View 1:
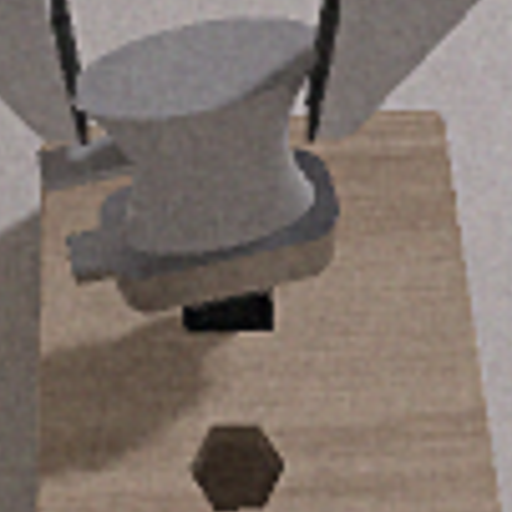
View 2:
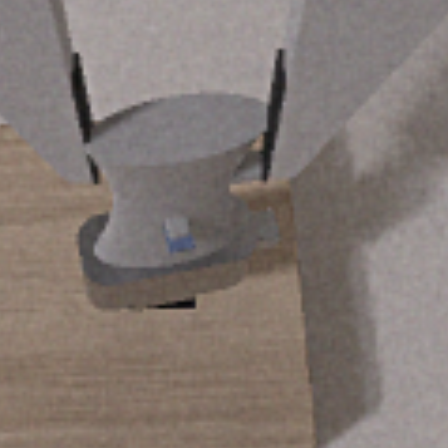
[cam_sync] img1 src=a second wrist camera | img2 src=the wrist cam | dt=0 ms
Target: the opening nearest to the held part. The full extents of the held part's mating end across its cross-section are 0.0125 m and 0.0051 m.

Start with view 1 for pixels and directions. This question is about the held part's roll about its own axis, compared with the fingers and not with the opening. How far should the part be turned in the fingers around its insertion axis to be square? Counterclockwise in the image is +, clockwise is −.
-11°
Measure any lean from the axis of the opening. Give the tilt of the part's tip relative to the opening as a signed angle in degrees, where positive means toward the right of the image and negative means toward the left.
+2°
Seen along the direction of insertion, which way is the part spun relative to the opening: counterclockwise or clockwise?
It's spun counterclockwise.
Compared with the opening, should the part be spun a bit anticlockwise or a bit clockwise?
clockwise
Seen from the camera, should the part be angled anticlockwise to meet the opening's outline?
No
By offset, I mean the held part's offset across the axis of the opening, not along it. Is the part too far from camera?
Yes
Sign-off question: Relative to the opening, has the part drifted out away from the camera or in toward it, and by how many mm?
Out away from the camera, 1.9 mm
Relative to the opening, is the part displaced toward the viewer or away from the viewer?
Away from the viewer
